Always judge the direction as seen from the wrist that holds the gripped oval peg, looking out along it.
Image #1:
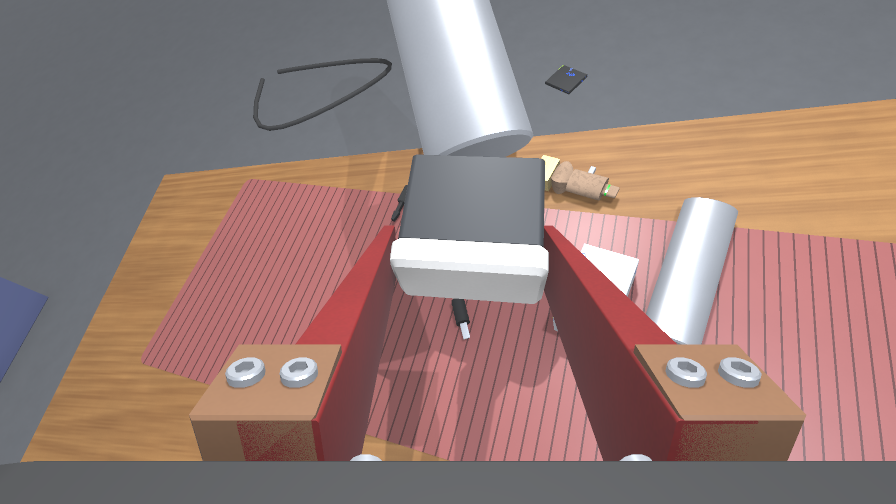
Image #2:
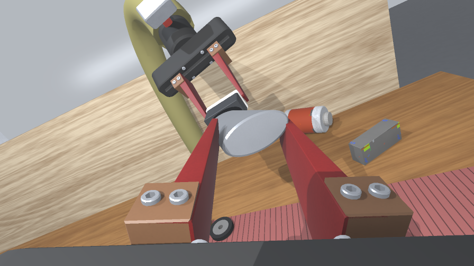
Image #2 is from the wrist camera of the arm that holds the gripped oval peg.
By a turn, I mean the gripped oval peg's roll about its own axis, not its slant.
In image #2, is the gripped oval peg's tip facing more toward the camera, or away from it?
away
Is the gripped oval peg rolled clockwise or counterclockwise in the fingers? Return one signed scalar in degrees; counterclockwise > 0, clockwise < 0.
25
